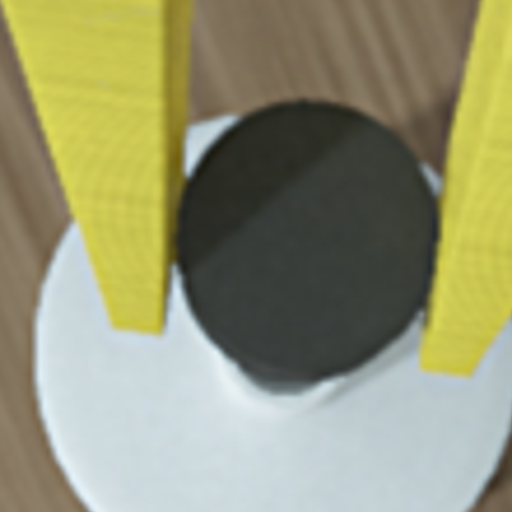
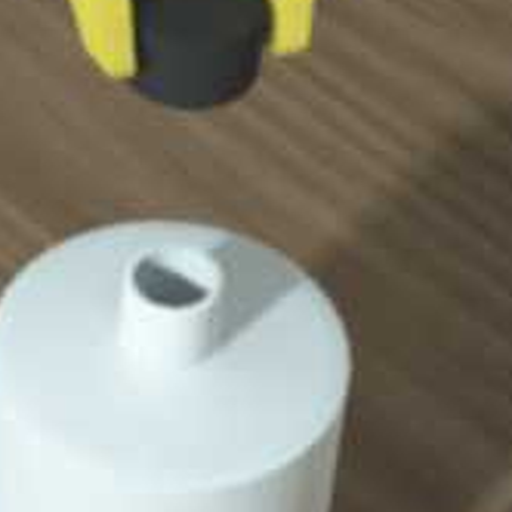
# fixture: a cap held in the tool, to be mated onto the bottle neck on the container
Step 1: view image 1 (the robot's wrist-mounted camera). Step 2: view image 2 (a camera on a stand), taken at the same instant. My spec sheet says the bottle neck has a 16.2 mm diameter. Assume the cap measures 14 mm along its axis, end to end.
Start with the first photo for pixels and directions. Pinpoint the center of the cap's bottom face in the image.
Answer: [299, 261]
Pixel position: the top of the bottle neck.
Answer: [285, 338]
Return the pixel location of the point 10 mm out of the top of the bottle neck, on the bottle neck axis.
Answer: [288, 325]
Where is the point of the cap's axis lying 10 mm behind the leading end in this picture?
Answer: [307, 244]
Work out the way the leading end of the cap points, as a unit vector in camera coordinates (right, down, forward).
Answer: [-0.10, -0.11, 0.99]
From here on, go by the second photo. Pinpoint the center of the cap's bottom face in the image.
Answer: [187, 61]
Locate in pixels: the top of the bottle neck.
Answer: [173, 277]
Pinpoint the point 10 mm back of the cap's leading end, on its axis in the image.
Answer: [193, 12]
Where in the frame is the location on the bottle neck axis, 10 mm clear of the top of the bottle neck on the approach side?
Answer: [177, 235]
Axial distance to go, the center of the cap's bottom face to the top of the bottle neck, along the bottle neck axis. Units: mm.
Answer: 47.8 mm
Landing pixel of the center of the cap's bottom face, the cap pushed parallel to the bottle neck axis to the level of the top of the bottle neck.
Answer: [170, 277]
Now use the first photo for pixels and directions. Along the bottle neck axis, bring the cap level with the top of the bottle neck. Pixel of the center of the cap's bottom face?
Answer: [281, 337]
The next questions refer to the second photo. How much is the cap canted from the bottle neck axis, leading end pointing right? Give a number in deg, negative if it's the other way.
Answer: -2
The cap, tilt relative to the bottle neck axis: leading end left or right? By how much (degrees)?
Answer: left, 2°
